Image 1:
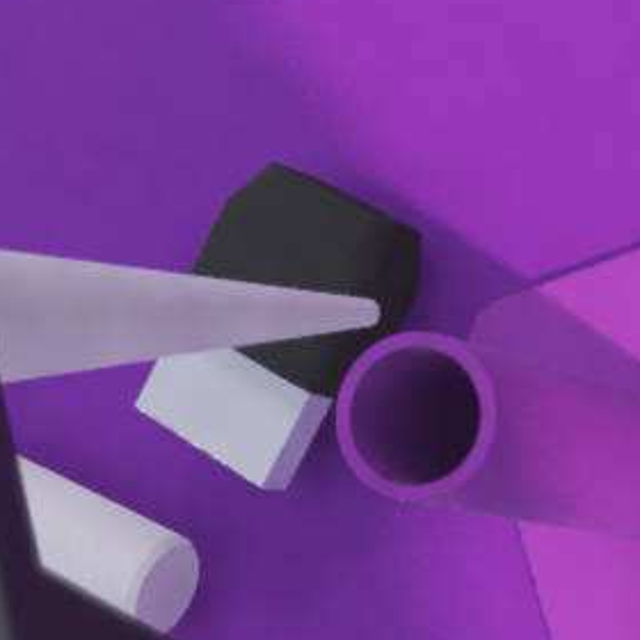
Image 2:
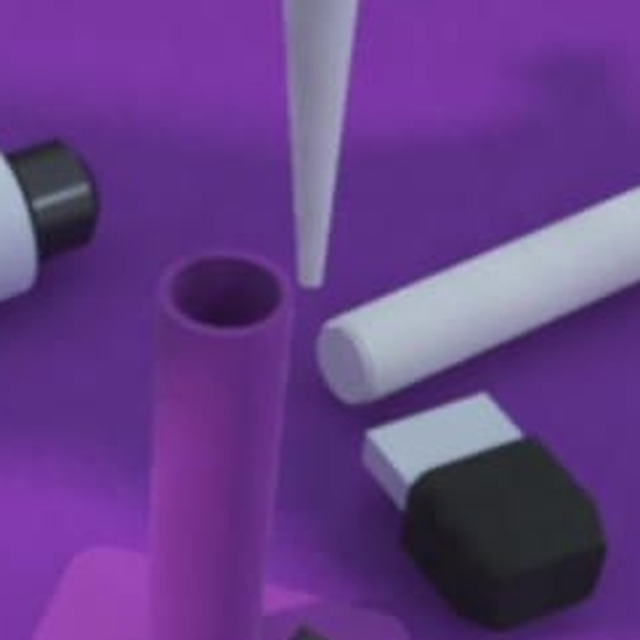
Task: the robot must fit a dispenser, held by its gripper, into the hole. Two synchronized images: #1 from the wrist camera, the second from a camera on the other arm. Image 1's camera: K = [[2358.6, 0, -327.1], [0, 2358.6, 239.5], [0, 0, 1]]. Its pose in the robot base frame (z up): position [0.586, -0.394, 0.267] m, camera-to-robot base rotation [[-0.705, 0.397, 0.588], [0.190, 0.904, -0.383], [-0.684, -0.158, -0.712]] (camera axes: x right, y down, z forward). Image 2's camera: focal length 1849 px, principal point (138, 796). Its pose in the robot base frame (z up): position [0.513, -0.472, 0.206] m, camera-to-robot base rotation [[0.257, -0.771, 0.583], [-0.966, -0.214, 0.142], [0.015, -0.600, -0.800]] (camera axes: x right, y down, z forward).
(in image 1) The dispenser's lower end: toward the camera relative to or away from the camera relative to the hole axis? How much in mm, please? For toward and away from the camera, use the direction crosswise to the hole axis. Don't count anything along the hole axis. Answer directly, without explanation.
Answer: 4.4 mm away

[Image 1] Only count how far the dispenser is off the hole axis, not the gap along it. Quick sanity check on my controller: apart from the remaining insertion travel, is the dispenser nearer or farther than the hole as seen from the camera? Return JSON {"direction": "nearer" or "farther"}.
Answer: {"direction": "farther"}

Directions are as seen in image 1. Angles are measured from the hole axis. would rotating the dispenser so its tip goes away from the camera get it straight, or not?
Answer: yes

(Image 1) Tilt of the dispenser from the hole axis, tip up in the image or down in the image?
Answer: Up

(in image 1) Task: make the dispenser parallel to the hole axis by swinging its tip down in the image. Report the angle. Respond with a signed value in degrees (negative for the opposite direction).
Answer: 9
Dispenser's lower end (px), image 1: (368, 312)
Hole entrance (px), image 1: (413, 415)
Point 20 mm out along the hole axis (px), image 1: (290, 387)
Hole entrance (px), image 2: (225, 291)
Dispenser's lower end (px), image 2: (310, 281)
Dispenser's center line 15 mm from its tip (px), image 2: (315, 132)
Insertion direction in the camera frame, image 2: [-0.02, 0.60, 0.80]
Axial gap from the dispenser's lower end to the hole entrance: 3.4 mm
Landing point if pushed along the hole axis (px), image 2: (307, 309)
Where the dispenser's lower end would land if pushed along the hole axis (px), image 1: (387, 318)

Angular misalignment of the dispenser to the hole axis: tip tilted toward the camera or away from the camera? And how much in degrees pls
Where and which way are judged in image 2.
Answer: 10 degrees toward

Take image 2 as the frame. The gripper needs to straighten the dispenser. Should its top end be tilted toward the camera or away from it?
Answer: toward
